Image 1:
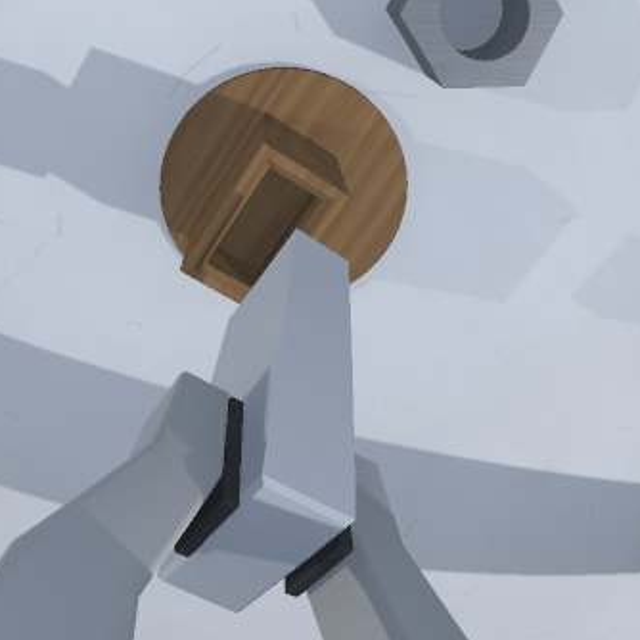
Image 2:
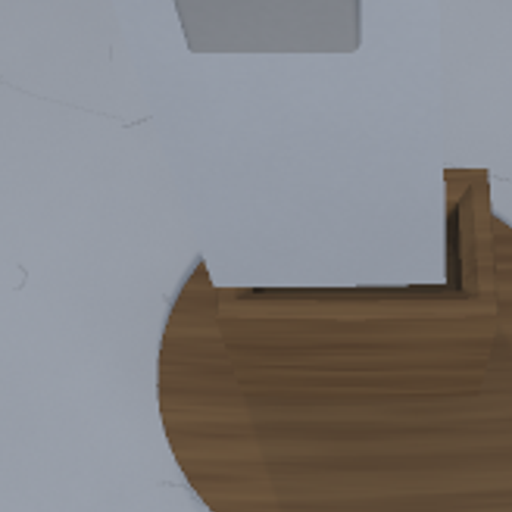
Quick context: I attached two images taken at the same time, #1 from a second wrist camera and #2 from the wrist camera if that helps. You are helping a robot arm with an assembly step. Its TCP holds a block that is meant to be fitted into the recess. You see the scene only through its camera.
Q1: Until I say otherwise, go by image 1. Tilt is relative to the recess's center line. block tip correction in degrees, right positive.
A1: -6

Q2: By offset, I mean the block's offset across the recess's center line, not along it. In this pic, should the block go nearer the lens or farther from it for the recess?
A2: Nearer

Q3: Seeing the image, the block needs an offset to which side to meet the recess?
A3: The left
